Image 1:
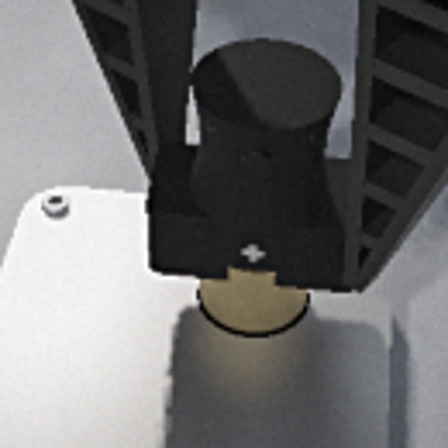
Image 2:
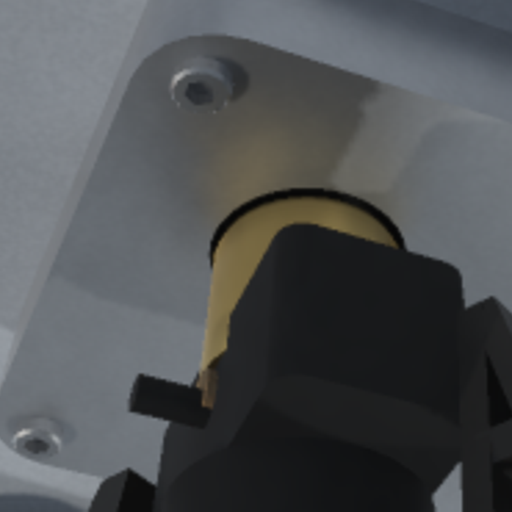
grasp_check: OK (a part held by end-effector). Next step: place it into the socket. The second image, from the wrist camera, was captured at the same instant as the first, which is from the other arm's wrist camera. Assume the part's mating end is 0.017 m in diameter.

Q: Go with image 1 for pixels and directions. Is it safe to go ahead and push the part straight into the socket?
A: Yes. It's lined up and straight, so slide it straight in.
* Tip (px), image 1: (253, 294)
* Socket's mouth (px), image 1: (253, 295)
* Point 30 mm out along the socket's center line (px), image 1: (262, 145)
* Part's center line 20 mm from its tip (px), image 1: (259, 199)
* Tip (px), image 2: (308, 259)
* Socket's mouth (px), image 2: (308, 258)
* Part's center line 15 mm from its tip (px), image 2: (302, 416)
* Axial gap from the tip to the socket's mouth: 0.2 mm
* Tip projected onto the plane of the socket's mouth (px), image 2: (308, 258)
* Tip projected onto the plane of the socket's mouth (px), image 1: (253, 295)
